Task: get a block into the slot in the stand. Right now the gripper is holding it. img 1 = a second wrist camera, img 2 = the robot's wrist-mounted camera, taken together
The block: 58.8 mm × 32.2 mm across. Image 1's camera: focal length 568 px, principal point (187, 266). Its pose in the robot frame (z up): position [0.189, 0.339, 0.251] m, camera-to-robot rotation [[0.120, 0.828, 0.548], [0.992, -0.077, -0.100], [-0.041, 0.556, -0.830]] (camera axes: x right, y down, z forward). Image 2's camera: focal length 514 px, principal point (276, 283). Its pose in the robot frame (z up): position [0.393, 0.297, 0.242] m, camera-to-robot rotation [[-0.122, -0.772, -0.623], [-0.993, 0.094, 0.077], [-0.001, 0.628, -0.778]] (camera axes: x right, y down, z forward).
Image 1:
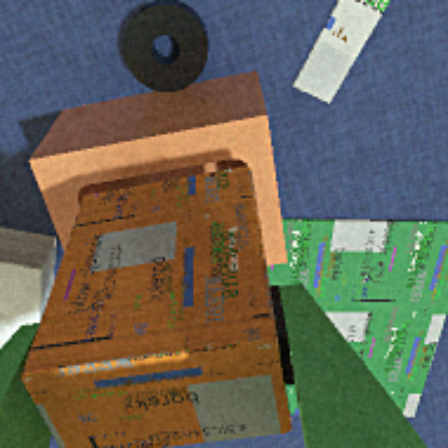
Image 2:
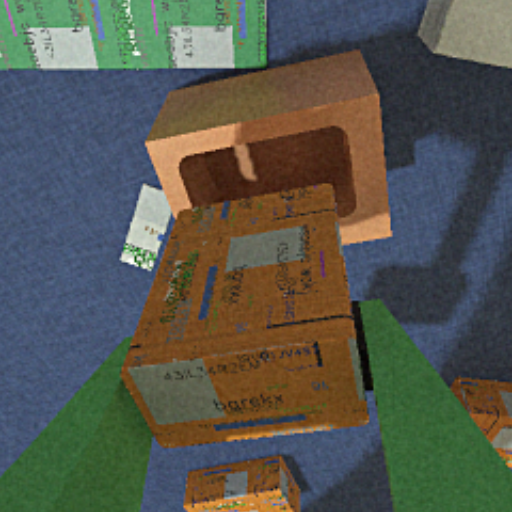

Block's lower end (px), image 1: (174, 220)
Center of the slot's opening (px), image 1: (170, 218)
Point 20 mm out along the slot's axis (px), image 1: (167, 245)
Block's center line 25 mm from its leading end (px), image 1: (171, 262)
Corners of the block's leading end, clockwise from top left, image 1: (80, 195), (250, 164), (263, 244), (107, 269)
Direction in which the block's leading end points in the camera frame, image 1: [0.02, -0.59, 0.81]
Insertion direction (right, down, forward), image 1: [0.04, -0.56, 0.83]
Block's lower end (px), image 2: (262, 233)
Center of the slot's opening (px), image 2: (269, 187)
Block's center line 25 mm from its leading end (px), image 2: (259, 270)
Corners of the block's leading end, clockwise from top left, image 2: (176, 210), (332, 181), (344, 255), (201, 278)
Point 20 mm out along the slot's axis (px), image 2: (269, 213)
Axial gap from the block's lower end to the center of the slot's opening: 18.7 mm
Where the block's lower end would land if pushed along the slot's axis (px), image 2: (263, 208)
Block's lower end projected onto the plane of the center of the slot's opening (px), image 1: (177, 196)
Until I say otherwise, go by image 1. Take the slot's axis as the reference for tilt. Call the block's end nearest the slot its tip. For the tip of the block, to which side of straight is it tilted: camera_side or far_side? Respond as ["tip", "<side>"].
["tip", "camera_side"]
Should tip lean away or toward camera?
away
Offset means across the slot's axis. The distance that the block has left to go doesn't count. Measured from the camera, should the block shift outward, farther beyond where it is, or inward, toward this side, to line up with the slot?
Outward
